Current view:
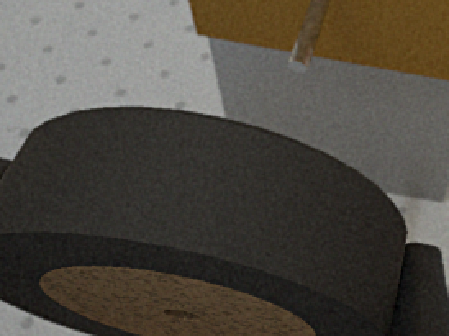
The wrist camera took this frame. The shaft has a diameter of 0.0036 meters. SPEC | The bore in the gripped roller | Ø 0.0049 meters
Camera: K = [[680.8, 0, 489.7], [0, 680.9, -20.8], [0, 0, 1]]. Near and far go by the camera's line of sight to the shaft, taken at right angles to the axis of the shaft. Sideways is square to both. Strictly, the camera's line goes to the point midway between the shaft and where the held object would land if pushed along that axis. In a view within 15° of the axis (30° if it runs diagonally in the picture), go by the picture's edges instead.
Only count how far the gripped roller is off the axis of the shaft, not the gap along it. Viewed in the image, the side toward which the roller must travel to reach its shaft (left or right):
Right

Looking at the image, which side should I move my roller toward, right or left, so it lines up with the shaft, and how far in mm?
Right, 3 mm

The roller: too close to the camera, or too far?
Too close

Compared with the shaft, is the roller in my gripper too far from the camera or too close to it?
It's too close to the camera.
